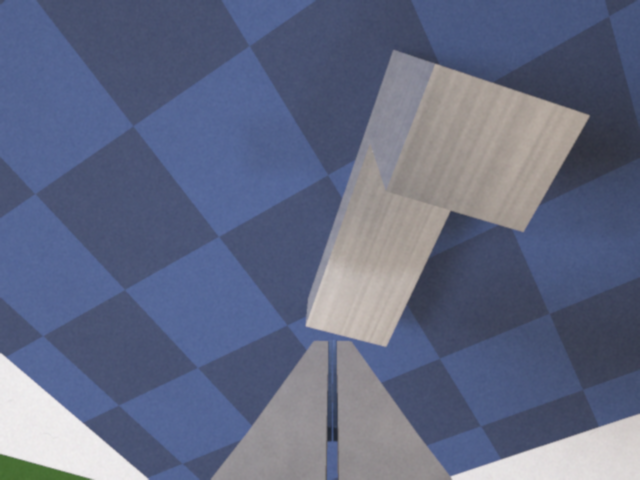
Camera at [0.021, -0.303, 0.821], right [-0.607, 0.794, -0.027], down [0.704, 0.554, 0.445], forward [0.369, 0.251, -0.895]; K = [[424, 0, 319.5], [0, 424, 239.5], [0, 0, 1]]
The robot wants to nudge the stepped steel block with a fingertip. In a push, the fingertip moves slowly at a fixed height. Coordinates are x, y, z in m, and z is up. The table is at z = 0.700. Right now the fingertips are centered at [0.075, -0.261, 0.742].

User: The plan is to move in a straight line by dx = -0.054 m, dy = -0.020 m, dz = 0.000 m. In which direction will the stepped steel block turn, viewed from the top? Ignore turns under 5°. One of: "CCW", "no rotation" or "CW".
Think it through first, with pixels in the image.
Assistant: The push goes from [332, 346] to [428, 108].
In the image, it goes mostly up.
The center of mass is at [409, 188]. Projected to the push's height, it's at [428, 228].
The push's line passes left of the center of mass.
Pushing up, left of the center of mass, turns it clockwise.
Answer: CW
